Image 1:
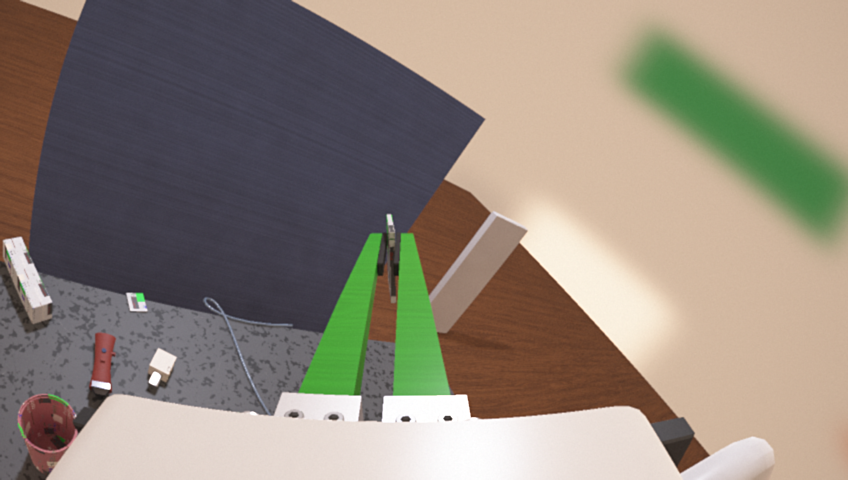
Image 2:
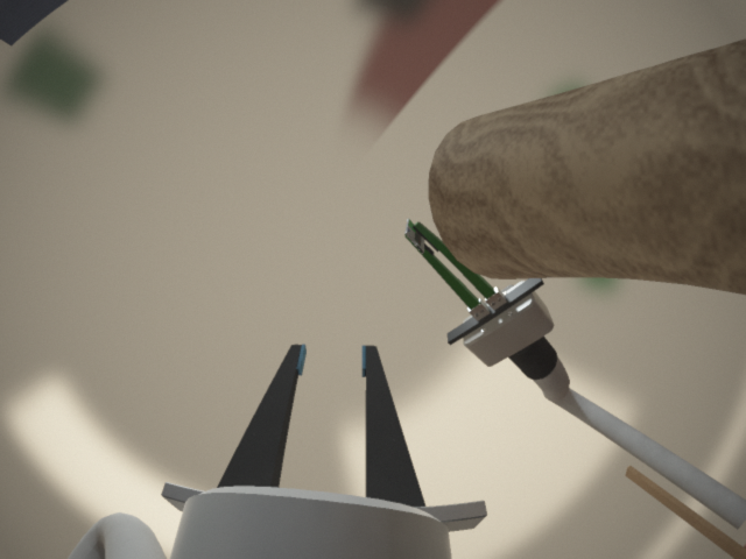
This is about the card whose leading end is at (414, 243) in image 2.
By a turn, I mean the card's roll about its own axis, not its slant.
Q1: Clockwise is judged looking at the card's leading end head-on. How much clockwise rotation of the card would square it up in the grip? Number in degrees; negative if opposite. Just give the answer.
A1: -6

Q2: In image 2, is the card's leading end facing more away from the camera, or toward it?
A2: toward

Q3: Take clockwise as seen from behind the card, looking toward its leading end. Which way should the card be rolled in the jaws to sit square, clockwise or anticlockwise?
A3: clockwise
